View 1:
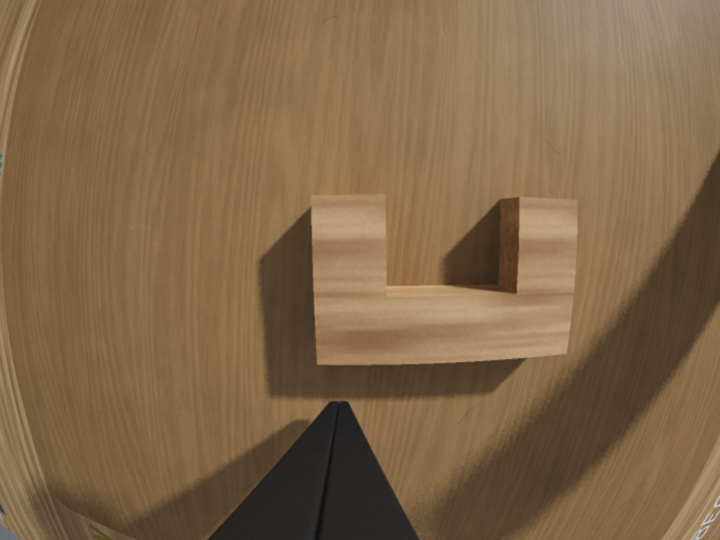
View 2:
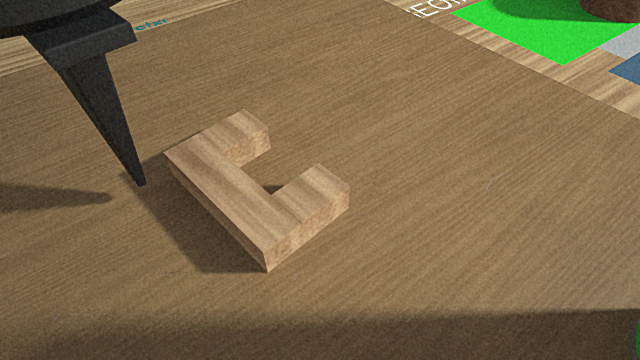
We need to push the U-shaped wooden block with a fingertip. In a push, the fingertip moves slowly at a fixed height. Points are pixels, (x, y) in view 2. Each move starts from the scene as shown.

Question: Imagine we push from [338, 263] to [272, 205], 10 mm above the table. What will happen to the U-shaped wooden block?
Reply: It slides along with almost no turn.

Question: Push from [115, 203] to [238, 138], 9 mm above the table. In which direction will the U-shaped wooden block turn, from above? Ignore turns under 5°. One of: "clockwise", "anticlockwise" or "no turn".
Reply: clockwise

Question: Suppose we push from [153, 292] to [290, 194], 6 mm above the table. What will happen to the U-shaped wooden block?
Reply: It slides, and turns counterclockwise by about 35° (seen from above).

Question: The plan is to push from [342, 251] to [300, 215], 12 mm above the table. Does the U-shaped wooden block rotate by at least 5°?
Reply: No.

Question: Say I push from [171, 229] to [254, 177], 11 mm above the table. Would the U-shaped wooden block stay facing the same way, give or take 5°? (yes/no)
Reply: yes

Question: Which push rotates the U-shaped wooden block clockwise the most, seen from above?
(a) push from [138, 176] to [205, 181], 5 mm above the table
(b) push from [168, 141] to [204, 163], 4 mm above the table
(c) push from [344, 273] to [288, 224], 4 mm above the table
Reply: (a)

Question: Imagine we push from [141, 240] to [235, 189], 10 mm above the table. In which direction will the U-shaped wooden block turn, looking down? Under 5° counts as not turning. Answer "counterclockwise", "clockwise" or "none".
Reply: none

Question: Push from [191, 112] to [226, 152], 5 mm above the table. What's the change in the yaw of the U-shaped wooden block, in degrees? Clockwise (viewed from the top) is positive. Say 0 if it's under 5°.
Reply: 0
